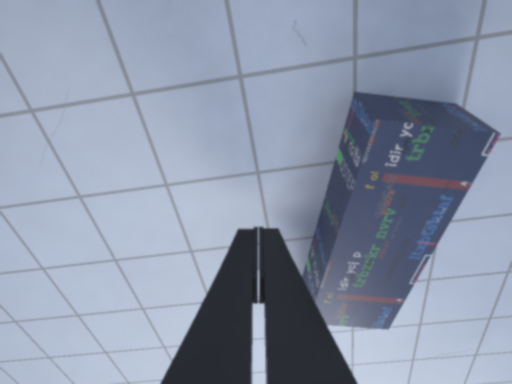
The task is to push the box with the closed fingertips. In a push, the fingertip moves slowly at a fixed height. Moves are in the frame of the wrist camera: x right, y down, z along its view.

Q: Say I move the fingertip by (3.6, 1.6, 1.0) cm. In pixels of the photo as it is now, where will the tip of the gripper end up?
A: (352, 276)

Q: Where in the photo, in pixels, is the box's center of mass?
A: (373, 226)

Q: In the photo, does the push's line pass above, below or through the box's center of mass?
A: Below it

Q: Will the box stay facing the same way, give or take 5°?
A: No.

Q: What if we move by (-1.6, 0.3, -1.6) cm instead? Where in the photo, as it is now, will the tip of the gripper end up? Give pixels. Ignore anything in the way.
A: (206, 257)

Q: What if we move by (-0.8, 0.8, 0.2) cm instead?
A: (237, 260)
